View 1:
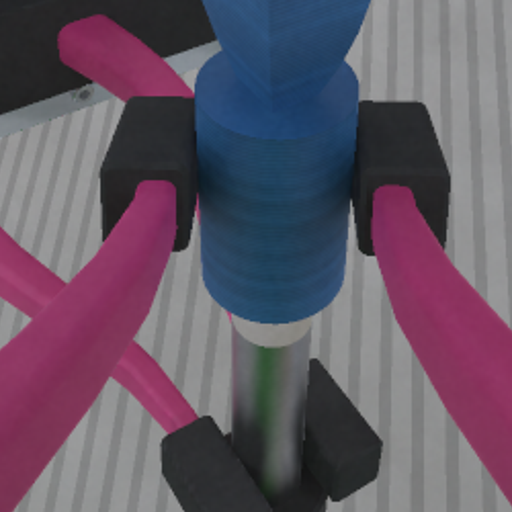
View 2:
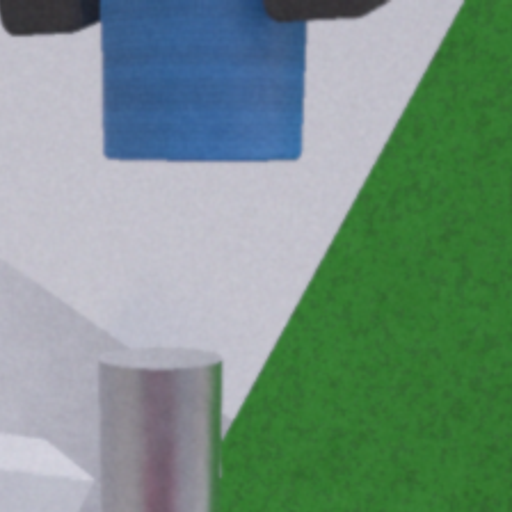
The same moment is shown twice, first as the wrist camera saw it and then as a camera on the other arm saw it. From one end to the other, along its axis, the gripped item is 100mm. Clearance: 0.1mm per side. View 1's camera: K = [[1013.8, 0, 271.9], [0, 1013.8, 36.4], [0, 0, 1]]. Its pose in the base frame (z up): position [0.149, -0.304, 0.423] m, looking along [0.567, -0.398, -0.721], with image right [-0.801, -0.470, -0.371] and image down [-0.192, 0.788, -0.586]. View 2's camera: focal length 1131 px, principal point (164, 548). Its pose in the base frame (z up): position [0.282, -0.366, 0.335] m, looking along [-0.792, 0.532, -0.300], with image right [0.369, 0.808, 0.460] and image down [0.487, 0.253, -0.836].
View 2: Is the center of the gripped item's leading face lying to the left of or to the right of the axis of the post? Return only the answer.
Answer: right
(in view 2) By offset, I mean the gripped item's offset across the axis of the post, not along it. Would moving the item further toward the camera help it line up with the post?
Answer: Yes
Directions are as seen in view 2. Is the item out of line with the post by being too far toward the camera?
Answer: No
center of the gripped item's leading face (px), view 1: (273, 268)
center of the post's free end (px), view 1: (272, 313)
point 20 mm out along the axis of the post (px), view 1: (276, 187)
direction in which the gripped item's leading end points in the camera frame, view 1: [-0.01, 0.82, 0.58]
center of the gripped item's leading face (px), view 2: (202, 159)
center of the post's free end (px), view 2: (160, 357)
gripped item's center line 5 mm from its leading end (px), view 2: (203, 86)
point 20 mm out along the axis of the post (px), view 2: (160, 64)
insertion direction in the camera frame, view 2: [0.00, 0.94, 0.33]
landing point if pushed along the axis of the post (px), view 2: (199, 347)
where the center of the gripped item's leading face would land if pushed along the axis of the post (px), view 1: (270, 352)
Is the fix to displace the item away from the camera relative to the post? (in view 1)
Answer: Yes
